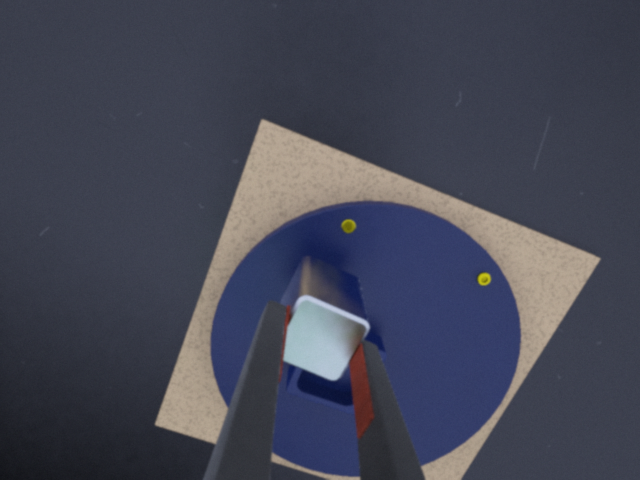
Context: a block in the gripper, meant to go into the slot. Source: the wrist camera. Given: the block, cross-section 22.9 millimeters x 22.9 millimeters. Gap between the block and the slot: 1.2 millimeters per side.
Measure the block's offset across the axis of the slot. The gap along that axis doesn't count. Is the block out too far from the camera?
No
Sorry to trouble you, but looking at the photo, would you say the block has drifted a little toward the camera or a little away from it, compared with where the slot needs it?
toward
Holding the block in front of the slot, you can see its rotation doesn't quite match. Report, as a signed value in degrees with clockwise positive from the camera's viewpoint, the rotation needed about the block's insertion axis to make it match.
-4 degrees
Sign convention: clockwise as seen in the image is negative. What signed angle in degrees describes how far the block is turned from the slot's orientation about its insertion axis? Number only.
-4
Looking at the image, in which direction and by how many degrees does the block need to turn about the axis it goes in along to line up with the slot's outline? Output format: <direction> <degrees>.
counterclockwise 4
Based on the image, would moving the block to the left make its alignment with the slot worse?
Yes
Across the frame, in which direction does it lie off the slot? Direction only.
left
